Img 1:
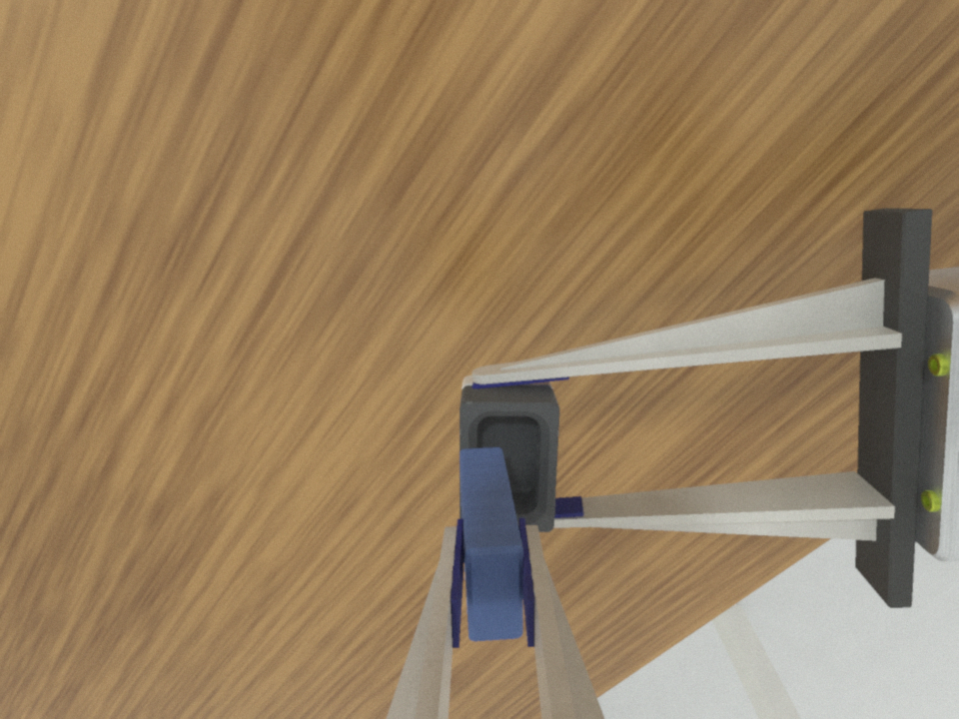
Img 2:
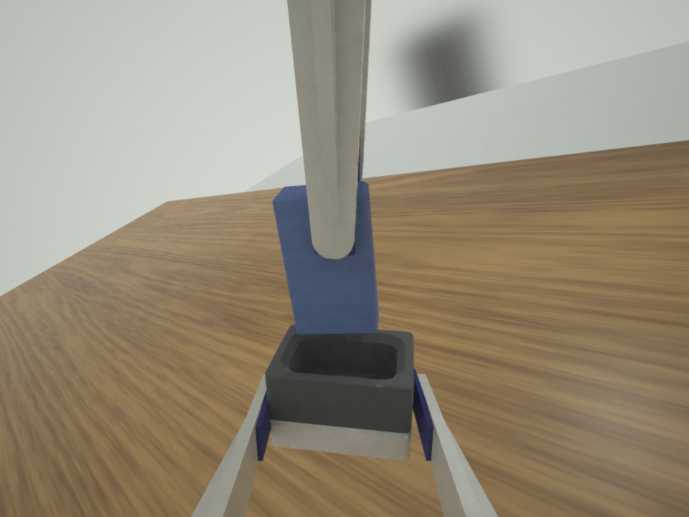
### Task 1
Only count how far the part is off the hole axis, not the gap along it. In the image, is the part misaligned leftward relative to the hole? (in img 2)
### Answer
Yes

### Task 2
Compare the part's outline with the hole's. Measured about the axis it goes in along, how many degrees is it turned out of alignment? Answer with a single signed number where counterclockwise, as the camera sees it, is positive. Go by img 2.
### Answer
+2 degrees

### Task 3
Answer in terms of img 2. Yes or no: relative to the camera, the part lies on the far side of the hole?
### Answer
Yes

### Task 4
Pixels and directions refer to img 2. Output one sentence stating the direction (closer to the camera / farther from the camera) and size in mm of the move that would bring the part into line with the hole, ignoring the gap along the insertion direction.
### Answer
Move it 7 mm closer to the camera.

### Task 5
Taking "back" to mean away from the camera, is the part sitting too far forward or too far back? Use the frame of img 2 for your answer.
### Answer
too far back

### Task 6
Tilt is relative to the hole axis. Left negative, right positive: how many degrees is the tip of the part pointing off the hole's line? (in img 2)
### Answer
5°

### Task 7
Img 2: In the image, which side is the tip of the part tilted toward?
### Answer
Right

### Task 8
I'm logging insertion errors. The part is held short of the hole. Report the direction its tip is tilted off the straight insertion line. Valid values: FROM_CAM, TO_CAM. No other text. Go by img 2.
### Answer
FROM_CAM

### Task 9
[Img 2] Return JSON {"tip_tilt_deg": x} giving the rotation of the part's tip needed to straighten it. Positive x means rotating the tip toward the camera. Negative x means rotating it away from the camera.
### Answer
{"tip_tilt_deg": 3}
